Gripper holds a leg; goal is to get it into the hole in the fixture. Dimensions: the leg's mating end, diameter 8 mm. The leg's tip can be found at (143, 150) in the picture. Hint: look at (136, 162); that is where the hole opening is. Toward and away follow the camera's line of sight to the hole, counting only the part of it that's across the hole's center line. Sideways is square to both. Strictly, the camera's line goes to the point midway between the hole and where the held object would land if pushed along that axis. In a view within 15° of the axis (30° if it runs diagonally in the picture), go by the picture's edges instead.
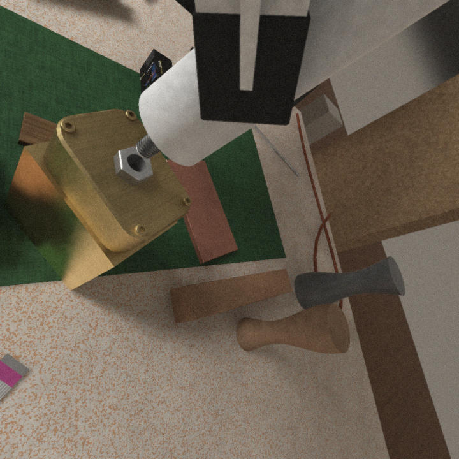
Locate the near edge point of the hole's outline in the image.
(131, 168)
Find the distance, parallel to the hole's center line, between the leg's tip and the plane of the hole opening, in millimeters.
9.5 mm
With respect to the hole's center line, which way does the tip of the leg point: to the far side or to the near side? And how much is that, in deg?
near side, 5°
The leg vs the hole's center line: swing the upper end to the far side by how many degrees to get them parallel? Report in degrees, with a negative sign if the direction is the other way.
-5
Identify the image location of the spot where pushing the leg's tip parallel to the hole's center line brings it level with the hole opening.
(132, 161)
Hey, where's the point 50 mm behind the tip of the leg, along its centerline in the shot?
(243, 76)
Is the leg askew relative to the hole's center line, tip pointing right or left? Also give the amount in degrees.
left, 7°
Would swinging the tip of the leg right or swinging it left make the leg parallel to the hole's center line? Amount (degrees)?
right, 7°
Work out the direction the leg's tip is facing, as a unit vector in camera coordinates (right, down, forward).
[-0.79, 0.29, 0.54]
